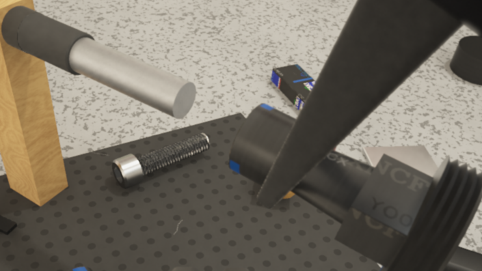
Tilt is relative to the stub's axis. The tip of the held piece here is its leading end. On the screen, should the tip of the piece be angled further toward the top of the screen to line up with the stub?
No
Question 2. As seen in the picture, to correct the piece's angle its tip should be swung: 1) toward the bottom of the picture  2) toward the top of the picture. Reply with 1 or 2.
1
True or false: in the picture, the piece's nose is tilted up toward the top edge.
True
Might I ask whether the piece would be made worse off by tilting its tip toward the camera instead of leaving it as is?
Yes
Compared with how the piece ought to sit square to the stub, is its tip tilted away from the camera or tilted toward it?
Toward it
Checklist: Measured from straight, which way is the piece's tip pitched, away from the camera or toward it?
The tip is pitched 5° toward the camera.
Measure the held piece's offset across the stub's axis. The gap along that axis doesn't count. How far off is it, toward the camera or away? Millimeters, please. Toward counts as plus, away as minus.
+31.2 mm
